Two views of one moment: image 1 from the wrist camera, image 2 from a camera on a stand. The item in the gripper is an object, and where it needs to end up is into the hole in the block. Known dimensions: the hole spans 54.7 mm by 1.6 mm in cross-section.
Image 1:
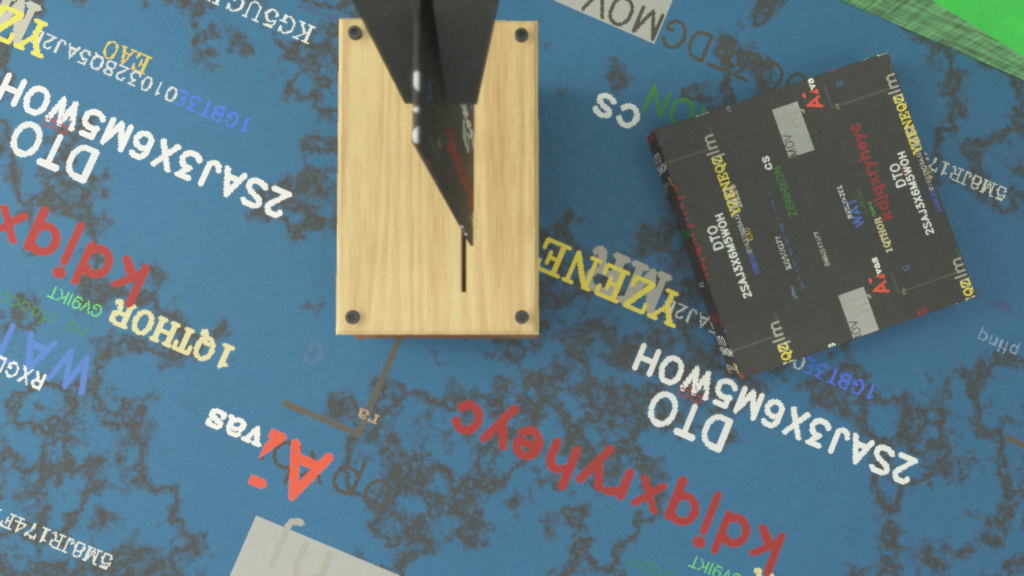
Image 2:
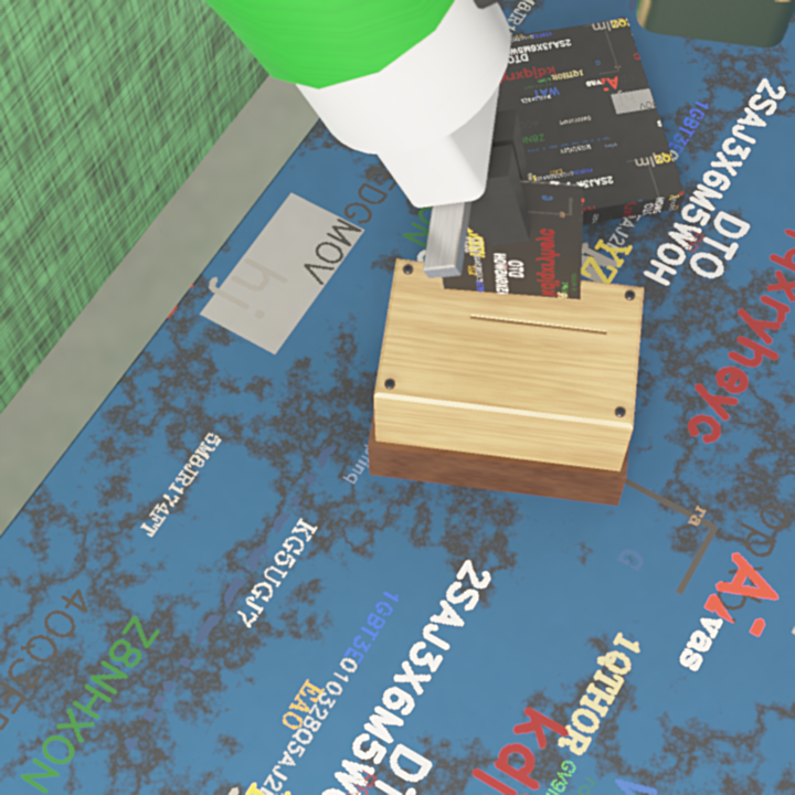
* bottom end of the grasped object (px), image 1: [472, 155]
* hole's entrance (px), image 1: [463, 205]
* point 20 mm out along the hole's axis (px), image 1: [460, 194]
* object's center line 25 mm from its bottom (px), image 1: [462, 122]
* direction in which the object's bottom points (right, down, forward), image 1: [0.04, 0.12, 0.99]
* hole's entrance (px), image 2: [538, 324]
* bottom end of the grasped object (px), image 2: [511, 293]
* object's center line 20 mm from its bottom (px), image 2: [510, 269]
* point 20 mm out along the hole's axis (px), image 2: [542, 299]
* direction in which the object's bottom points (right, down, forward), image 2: [0.09, 0.39, 0.91]
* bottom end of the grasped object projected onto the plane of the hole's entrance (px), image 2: [509, 314]
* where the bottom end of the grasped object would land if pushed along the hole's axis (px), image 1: [474, 168]

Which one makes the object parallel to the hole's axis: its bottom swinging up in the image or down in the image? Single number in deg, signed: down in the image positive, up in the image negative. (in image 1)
-5

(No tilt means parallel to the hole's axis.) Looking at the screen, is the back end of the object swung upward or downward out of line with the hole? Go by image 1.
upward

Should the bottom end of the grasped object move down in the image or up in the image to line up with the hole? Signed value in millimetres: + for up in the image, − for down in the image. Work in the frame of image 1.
-12.1

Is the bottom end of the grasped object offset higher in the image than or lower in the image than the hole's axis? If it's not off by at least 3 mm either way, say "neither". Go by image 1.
higher

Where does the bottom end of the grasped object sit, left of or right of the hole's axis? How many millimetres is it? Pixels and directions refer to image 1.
right, 3.2 mm

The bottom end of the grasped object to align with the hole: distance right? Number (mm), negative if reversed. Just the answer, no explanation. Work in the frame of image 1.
-3.2

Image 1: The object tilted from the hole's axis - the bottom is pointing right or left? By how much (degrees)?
right, 4°

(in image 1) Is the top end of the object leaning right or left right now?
Left
